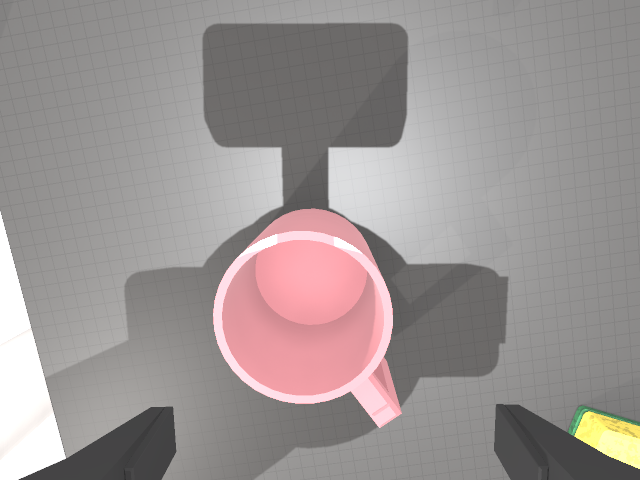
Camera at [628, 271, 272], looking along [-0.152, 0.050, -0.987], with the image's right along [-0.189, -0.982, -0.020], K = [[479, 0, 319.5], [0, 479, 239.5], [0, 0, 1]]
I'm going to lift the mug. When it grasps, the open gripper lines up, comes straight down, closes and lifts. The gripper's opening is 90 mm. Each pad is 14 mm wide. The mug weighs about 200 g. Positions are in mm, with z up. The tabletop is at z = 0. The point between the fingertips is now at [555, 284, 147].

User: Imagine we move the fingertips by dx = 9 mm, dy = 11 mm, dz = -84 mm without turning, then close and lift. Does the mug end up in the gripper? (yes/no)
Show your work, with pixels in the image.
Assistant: Open fingertips: [206, 314] and [404, 312]
Their height above the table: 63 mm
Way in: clear.
The fingers overlap it by 27 mm from their tips.
Width at the pads: 70 mm
Once gripped, the pads press on it head-on.
Weight: about 200 g
Center of mass: [315, 296], 4 mm horizontally from the middle of where it's gripped
The pads can hold that.
Answer: yes
